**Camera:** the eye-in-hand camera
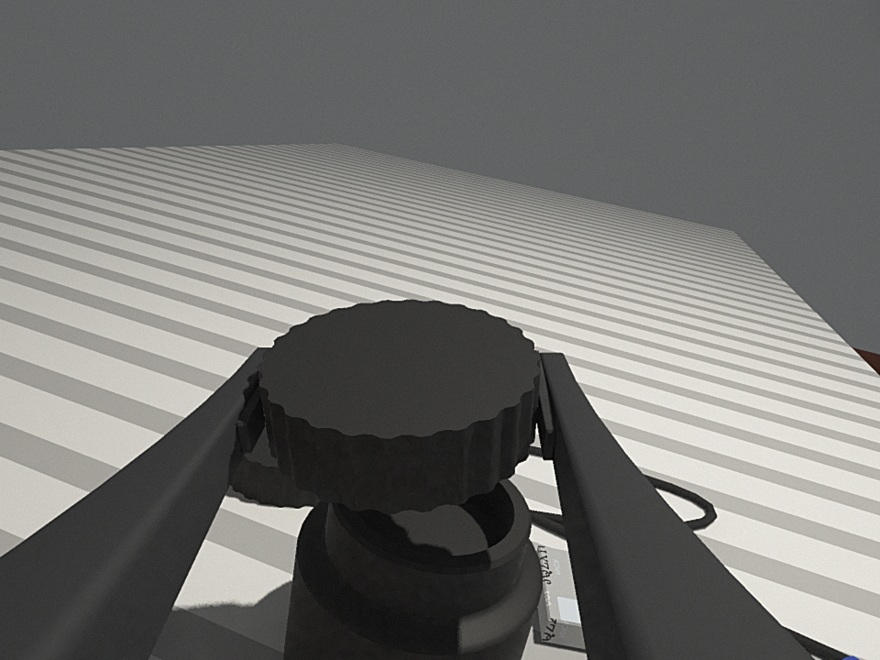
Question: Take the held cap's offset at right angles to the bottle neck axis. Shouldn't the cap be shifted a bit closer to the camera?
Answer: No
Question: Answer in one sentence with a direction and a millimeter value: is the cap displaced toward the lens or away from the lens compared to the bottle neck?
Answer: It is displaced 12.0 mm toward the lens.
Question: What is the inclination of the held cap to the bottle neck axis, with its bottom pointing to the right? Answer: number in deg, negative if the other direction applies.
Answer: +10
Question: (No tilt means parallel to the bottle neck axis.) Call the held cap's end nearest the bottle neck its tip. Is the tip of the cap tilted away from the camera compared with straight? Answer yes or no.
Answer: yes
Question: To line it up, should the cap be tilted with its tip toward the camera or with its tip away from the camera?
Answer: Tilt it 6° with its tip toward the camera.
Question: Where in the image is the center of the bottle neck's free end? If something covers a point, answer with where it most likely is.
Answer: [433, 495]
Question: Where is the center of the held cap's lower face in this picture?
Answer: [403, 420]
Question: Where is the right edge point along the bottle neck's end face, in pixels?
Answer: [528, 515]
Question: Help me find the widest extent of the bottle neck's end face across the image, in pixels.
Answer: 196 px
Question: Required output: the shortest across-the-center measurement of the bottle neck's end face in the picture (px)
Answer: 119 px
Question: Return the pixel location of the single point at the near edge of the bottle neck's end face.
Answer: [423, 564]
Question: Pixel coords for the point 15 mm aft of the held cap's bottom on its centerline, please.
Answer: [401, 362]
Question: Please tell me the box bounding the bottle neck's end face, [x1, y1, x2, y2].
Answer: [335, 442, 528, 567]
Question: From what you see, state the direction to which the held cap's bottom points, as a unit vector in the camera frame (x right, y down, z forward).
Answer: [0.00, 0.90, 0.45]
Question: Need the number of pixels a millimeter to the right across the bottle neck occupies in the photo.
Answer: 3.9
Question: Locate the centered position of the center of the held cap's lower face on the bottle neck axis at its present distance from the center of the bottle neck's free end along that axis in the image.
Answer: [452, 405]
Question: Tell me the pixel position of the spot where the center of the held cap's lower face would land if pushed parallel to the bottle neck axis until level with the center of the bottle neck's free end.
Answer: [385, 517]
